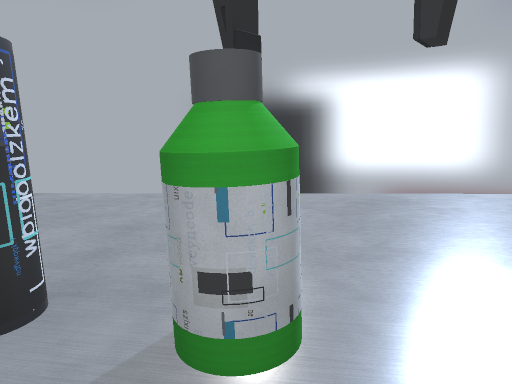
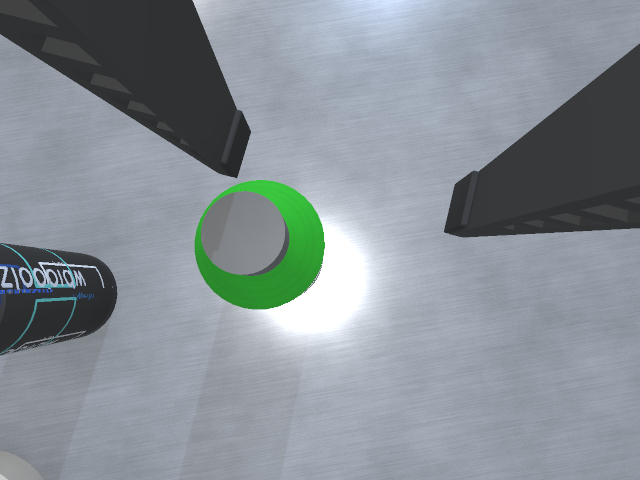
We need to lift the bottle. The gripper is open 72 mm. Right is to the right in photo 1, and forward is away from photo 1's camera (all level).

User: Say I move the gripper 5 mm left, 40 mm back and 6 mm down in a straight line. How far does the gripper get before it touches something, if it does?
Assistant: About 6 mm
